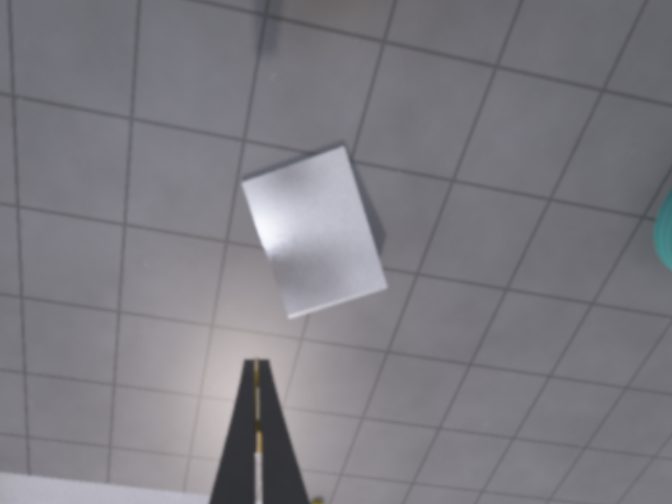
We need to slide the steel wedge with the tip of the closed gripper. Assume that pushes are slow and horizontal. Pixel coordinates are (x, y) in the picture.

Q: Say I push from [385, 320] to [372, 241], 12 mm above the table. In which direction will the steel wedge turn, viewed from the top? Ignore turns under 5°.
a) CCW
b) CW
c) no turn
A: a

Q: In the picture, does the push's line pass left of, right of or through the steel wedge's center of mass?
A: Right of it

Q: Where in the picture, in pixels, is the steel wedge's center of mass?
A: [319, 248]

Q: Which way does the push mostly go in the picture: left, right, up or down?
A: up
